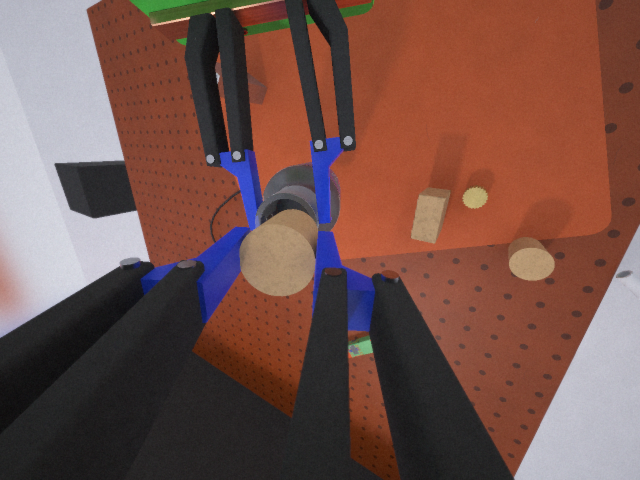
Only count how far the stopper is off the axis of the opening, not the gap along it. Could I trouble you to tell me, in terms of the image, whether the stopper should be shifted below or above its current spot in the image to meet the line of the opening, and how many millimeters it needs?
Above, 2.1 mm
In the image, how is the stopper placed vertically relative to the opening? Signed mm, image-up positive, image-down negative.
-2.1 mm
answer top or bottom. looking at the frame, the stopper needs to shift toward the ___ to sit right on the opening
top
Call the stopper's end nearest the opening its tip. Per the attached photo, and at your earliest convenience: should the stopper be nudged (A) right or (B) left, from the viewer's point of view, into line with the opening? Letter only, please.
B
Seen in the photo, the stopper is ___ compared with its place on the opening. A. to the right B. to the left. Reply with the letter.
A
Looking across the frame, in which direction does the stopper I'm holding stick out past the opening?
To the right.
